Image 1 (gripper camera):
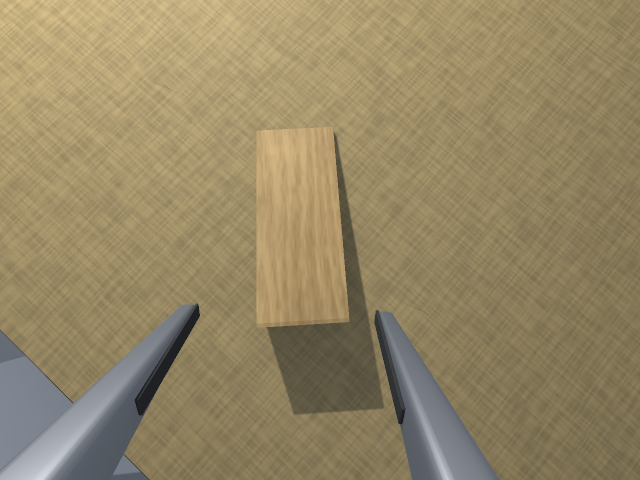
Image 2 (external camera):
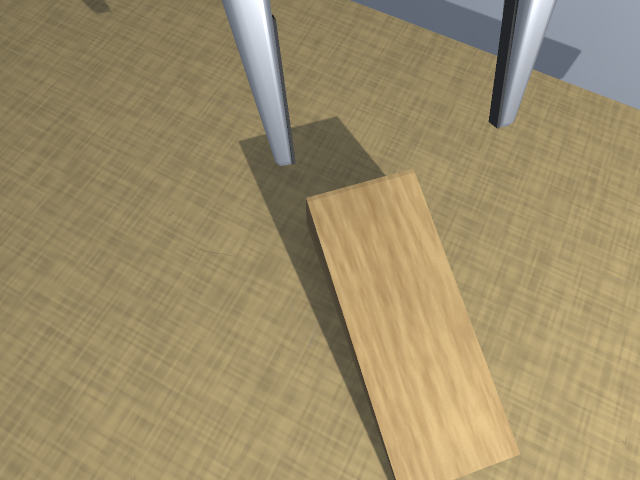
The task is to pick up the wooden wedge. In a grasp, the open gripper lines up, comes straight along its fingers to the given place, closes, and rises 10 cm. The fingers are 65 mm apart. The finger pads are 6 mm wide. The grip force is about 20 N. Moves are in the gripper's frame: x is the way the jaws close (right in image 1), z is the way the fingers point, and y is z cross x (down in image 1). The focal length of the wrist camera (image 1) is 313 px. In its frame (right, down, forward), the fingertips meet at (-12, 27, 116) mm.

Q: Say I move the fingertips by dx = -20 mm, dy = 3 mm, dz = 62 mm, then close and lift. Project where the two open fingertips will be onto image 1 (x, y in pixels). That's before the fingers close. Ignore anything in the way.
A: (203, 244) and (320, 249)

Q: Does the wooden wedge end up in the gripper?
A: No

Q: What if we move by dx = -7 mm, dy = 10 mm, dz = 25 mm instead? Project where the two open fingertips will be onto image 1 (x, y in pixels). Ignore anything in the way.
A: (205, 294) and (347, 299)

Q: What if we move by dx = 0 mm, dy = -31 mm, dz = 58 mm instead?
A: (234, 188) and (363, 193)

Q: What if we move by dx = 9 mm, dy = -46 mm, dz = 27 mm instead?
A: (235, 171) and (400, 177)

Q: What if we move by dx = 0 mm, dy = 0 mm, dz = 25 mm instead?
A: (219, 275) and (366, 281)

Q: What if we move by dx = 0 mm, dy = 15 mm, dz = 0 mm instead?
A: (203, 342) and (370, 348)

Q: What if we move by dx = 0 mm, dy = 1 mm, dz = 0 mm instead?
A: (199, 312) and (374, 318)
